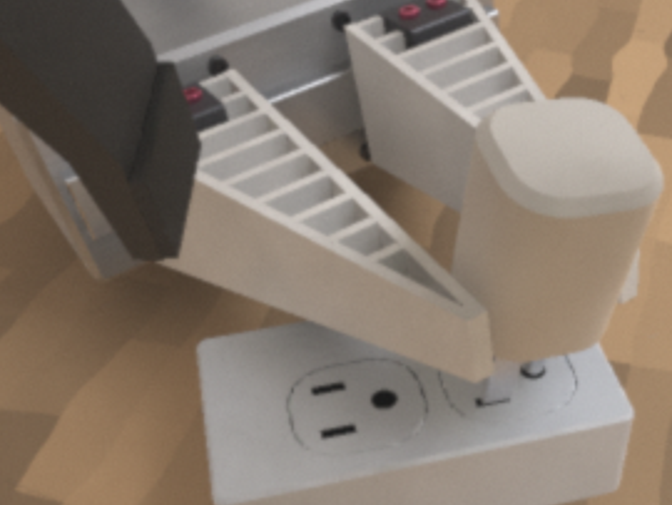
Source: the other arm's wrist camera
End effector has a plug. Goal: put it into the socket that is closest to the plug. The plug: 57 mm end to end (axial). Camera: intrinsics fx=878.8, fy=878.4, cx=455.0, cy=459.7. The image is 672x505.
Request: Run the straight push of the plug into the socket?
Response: Not yet. Tilt the plug's rear end 9° left and 4° farther from the camera, pivoting on its tip. Turn it 5° clockwise, as seen from its rear end. Shift the plug 2 mm farther from the camera. Then slide it straight in.

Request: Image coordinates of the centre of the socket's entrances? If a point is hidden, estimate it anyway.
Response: (506, 374)

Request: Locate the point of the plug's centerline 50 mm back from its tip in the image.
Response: (562, 181)

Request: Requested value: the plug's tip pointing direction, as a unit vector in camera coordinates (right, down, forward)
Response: [-0.14, 0.55, 0.82]

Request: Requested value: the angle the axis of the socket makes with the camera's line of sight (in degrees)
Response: 45°

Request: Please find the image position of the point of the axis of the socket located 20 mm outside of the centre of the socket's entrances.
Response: (509, 304)

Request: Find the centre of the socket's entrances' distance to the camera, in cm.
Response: 19.3 cm

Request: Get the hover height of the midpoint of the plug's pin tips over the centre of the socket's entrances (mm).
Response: 3 mm

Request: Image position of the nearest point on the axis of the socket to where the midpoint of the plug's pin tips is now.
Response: (507, 363)

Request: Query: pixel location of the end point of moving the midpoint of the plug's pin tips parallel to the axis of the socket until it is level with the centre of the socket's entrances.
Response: (506, 383)
